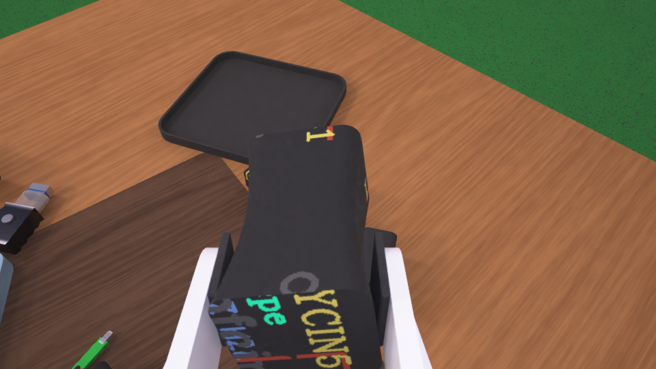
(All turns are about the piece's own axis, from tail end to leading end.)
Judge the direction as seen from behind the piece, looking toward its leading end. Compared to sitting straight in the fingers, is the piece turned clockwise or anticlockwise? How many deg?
Anticlockwise, 9°

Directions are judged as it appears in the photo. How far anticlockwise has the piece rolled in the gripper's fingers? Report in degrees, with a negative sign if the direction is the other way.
9

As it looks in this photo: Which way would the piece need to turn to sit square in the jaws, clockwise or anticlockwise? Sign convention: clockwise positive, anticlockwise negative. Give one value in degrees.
9
